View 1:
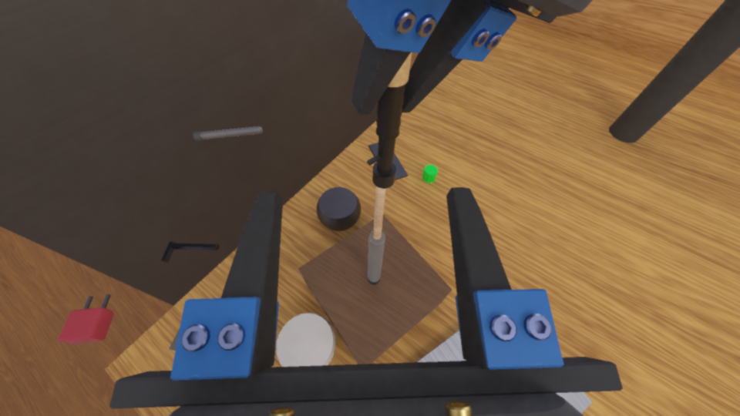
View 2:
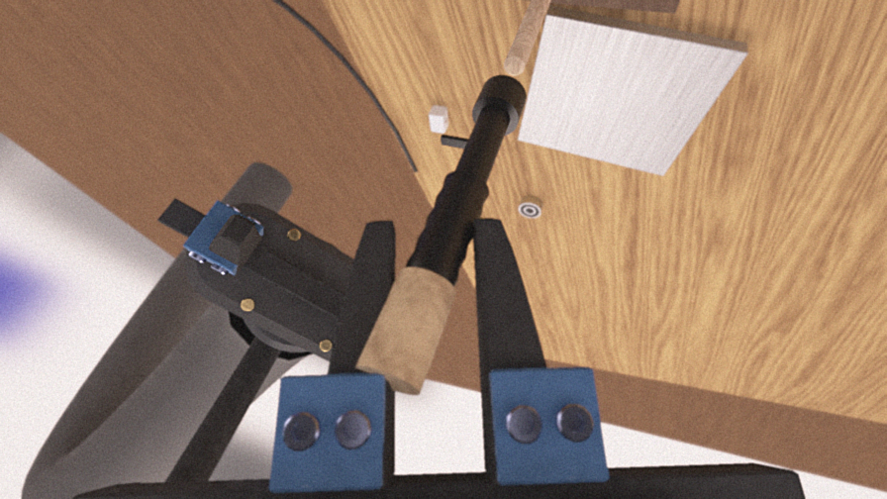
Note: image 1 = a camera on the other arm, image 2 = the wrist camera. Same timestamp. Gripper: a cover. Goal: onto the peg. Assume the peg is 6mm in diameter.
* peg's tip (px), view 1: (380, 188)
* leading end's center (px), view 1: (383, 180)
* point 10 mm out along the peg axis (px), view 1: (381, 177)
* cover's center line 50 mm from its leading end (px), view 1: (390, 103)
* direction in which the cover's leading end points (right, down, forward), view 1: [-0.01, 0.55, 0.84]
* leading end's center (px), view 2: (504, 94)
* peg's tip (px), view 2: (513, 68)
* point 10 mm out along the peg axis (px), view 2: (504, 90)
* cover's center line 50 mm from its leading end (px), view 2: (445, 238)
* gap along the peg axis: 10 mm
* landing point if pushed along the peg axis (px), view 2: (512, 74)
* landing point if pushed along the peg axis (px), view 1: (382, 190)
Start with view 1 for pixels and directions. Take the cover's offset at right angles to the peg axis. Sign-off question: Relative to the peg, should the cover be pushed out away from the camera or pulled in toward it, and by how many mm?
Out away from the camera, 1 mm
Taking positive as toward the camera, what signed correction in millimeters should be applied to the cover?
-1 mm
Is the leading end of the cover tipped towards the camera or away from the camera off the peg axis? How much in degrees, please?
0°
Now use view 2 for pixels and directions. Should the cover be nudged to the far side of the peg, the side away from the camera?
No
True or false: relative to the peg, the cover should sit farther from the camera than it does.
False
